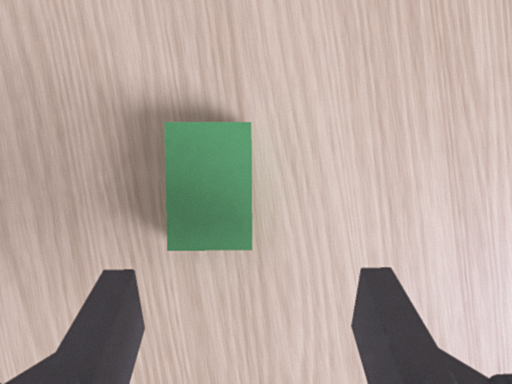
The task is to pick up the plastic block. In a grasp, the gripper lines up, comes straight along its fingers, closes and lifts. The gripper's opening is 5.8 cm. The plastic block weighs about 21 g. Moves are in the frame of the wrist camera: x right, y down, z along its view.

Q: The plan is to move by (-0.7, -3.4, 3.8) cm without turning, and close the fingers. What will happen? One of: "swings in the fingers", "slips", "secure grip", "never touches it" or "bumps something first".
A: secure grip
